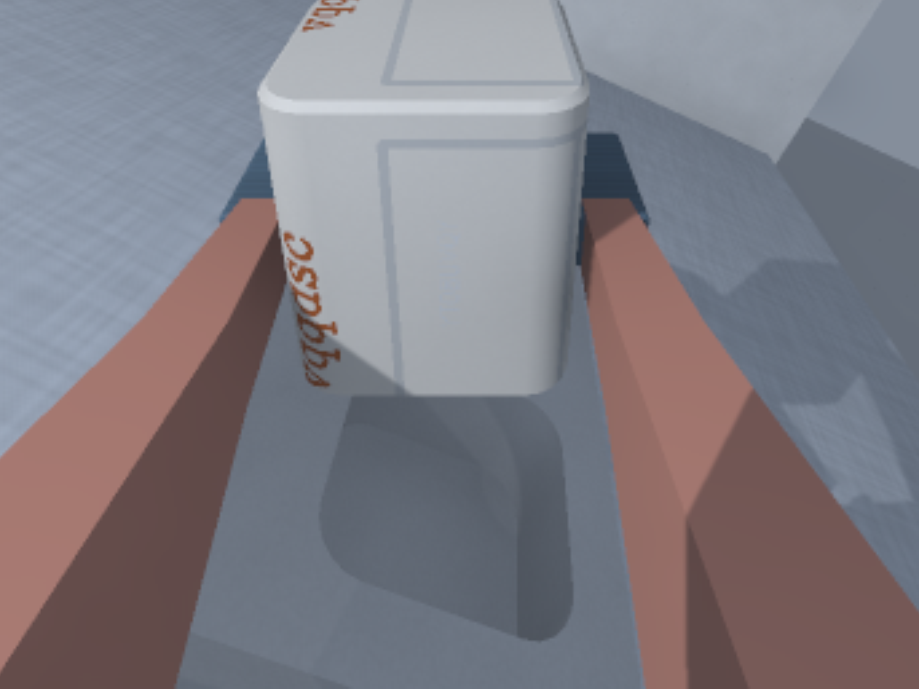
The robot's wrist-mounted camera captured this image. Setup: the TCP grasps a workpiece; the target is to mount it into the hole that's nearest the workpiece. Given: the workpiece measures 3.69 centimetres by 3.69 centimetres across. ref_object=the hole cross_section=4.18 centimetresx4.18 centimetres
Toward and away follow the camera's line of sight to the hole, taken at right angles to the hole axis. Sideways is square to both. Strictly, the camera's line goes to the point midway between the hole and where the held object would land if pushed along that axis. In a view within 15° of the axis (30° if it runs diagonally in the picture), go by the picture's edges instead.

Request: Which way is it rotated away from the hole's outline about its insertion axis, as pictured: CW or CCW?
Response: CCW
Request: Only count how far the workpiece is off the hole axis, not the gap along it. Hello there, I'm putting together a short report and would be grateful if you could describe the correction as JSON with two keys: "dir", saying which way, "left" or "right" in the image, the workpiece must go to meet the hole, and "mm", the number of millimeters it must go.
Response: {"dir": "right", "mm": 15.7}
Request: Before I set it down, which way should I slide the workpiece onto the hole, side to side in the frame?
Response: Right
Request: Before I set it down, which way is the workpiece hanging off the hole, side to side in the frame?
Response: Left
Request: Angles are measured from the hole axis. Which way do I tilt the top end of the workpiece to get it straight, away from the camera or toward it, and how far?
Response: Away from the camera, 14 degrees
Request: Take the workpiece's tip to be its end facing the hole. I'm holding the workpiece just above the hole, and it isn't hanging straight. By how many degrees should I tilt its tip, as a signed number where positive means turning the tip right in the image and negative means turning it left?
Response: -19°
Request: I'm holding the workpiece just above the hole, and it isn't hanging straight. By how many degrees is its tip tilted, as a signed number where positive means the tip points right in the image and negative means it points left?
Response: 19°
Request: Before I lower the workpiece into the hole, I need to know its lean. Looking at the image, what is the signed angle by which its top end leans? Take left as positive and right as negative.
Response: 19°
